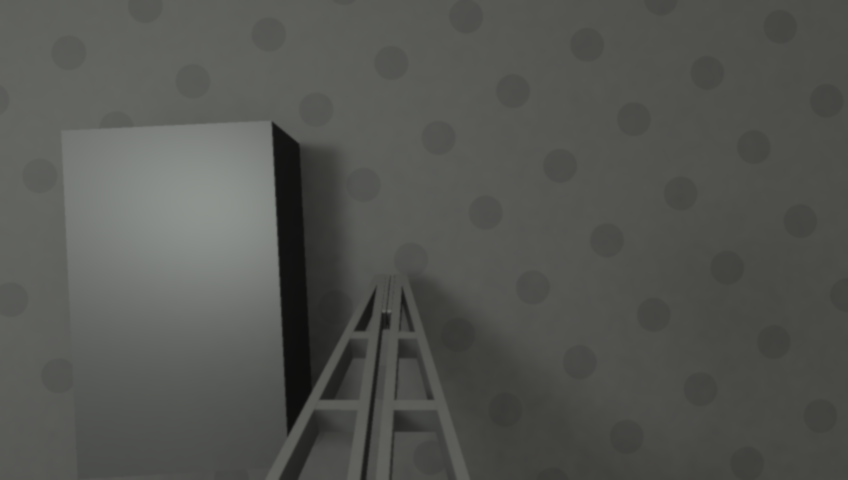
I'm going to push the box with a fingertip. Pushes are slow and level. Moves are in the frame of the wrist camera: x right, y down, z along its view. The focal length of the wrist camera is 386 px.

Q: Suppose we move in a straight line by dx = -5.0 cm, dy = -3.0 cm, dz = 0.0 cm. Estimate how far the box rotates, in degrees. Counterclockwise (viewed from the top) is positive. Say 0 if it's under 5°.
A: 22

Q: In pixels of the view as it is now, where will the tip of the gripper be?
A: (251, 200)

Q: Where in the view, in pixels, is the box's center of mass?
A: (200, 293)
